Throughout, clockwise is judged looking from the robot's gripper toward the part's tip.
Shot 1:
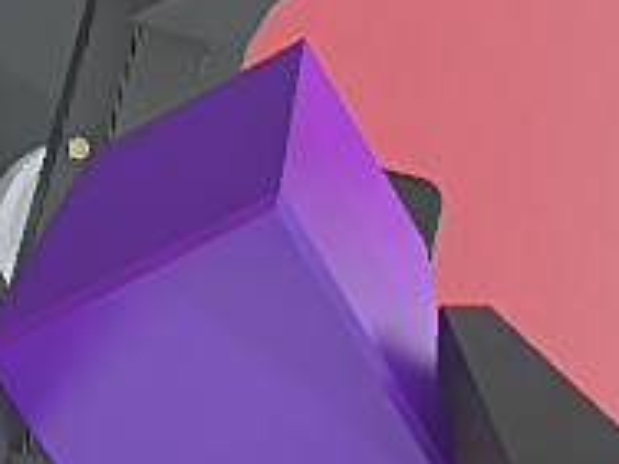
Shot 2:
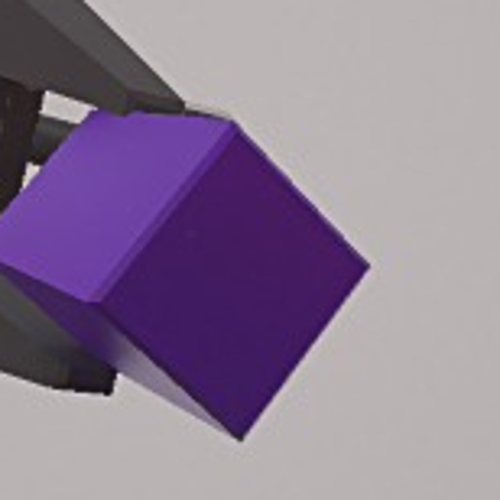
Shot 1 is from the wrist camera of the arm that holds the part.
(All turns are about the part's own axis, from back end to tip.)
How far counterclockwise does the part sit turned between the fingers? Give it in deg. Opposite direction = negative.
30
